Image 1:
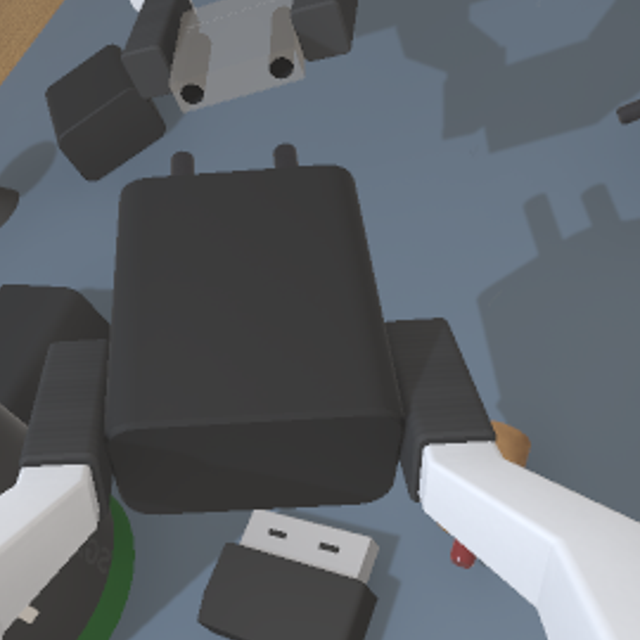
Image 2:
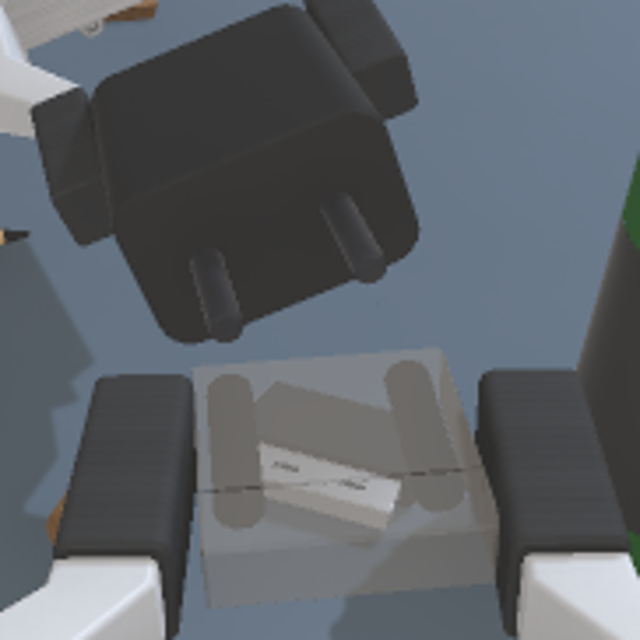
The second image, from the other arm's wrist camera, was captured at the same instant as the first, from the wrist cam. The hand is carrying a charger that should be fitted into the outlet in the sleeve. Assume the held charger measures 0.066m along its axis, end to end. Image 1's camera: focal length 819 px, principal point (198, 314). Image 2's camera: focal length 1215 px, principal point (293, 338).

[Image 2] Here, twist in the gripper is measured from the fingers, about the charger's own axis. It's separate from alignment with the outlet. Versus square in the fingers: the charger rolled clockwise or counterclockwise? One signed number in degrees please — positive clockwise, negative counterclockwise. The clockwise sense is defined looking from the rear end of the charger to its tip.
0

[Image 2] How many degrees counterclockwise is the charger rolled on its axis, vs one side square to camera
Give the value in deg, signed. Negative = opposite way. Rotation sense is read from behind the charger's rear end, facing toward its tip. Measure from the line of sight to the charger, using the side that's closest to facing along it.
-1

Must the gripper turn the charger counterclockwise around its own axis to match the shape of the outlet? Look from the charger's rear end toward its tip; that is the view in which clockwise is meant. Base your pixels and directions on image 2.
Yes

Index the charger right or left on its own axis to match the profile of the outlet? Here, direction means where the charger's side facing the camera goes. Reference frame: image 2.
Right

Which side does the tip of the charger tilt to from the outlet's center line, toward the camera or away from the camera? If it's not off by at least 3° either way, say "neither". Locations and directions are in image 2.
neither

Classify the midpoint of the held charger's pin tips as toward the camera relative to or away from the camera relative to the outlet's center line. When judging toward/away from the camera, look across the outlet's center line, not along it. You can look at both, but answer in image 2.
Away

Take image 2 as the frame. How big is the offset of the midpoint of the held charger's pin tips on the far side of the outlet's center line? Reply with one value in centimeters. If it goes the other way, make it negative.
0.20

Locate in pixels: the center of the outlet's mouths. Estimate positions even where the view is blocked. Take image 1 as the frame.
(235, 81)

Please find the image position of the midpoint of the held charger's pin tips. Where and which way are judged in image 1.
(233, 154)

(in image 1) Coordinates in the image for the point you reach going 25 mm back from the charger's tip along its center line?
(240, 251)

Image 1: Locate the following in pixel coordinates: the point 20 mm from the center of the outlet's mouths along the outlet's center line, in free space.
(229, 145)

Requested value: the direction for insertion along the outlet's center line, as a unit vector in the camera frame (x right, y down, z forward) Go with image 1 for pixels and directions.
[0.09, -0.77, 0.63]

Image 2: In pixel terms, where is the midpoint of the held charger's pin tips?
(298, 300)

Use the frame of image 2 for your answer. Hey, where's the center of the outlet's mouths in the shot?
(318, 385)

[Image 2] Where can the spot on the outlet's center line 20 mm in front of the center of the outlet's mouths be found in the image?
(299, 287)

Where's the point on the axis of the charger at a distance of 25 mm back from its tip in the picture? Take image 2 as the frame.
(262, 212)

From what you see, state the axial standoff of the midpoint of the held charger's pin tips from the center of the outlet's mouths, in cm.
2.04

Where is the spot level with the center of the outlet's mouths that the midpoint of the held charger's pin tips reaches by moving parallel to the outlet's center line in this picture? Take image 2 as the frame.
(317, 400)

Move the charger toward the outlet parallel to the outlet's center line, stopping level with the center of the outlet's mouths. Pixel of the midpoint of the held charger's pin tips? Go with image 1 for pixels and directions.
(239, 89)
